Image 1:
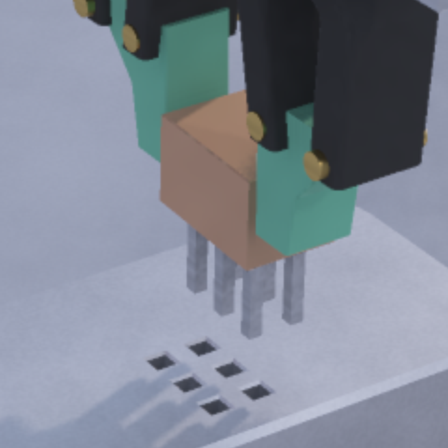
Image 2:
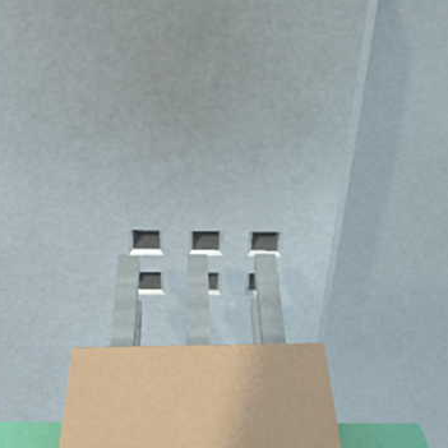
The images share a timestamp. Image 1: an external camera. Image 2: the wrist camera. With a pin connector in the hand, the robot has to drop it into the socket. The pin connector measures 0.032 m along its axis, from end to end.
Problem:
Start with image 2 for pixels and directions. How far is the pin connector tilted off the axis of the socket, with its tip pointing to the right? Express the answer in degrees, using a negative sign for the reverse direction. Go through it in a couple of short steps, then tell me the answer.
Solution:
Tip at [196, 284]
20 mm back along its center line: [199, 431]
If it were straight, that would be at [192, 432]
The difference has a component of 6.5 px to the right
At about 9.83 px/mm, that's 6.5 / 9.83 = 0.7 mm
Its back end leans asin(0.7 / 20) = 2° that way, so its tip points to the left
So: -2

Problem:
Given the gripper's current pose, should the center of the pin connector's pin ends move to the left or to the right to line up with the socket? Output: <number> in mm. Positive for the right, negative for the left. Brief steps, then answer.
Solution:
Tip at [196, 284], socket at [205, 264]
Gap along the axis ≈ 10.5 mm
Pushed straight in, it lands at [198, 224]
Its miss has a component of 7.6 px to the left
Scale that way ≈ 7.44 px/mm
Offset = 7.6 / 7.44 = 1.0 mm
So: 1.0

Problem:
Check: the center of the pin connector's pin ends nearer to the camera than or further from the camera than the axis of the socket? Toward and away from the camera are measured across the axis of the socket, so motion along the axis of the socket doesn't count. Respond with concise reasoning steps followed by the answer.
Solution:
Image 2: tip at [196, 284], socket at [205, 264]
Image 1: tip at [244, 304], socket at [208, 375]
Let g be the gap along the axis, d the offset away from image 2's camera, and s the offset to the right in image 2
s ≈ -1.0 mm
In image 2 it looks 2.4 mm out along the axis: 0.72 g + 0.69 d = 2.4
In image 1 it looks 11.5 mm out along the axis: 0.84 g - 0.29 d - 0.45 s = 11.5
Solving: g = 10.6 mm, d = -7.5 mm
So: nearer

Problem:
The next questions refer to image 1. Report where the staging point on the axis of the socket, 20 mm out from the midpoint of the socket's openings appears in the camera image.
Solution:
[209, 268]

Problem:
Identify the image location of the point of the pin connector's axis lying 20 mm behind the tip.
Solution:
[247, 198]

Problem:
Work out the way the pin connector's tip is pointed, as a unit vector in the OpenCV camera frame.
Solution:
[-0.03, 0.87, 0.49]

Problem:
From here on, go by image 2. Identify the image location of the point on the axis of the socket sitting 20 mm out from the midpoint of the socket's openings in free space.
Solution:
[203, 388]

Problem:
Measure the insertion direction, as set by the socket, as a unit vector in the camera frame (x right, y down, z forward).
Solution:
[-0.02, -0.61, 0.79]

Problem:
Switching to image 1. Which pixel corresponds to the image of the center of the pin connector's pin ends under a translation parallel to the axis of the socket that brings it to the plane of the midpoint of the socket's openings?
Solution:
[243, 358]

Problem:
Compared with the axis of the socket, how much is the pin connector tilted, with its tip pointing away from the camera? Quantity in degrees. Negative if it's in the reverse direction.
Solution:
2

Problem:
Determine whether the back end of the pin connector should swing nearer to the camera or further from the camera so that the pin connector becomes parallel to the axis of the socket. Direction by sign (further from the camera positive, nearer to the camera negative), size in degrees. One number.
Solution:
2
